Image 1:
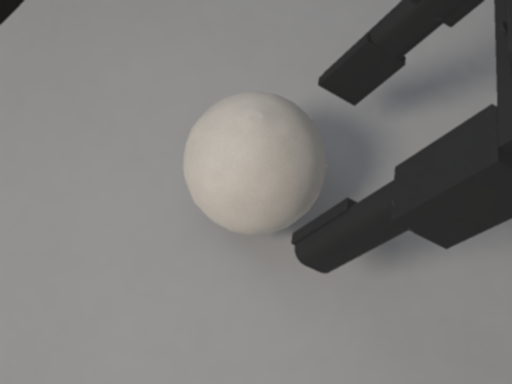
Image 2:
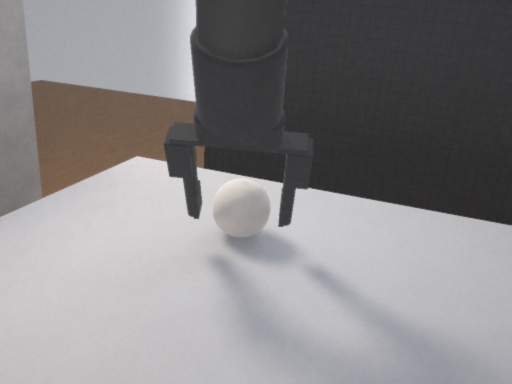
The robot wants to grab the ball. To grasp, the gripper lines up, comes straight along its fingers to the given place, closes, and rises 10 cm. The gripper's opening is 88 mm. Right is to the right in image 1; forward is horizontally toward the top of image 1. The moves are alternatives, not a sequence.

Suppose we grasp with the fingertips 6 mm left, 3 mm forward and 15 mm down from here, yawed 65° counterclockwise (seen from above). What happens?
A finger hits the ball on the way in.

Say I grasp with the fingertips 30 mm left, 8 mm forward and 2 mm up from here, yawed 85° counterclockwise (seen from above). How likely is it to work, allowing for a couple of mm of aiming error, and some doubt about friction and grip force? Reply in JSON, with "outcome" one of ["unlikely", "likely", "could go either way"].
{"outcome": "likely"}

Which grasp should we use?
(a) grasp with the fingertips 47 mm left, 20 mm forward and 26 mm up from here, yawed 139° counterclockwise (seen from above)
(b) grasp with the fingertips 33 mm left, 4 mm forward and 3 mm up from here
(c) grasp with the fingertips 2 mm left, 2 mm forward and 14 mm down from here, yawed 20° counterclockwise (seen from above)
(b)

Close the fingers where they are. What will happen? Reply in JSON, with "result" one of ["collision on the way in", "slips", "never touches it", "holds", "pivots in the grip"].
{"result": "slips"}

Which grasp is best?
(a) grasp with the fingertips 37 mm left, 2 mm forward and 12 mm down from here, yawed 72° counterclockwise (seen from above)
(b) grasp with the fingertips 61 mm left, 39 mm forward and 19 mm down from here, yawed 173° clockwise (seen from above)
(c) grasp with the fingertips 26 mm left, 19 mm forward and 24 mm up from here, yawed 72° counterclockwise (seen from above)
(a)

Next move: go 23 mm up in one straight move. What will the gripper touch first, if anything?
Nothing

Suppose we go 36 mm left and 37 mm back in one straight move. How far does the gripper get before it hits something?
About 19 mm

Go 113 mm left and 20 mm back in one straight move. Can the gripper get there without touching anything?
No.
